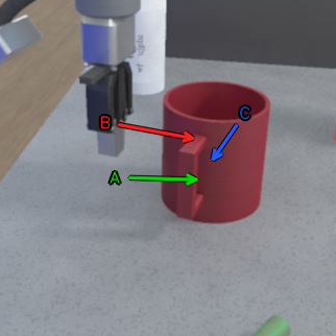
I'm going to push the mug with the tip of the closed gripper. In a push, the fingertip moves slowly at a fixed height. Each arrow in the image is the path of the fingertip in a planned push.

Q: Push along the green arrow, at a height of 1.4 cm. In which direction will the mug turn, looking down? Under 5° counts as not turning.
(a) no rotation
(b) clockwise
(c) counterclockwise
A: b
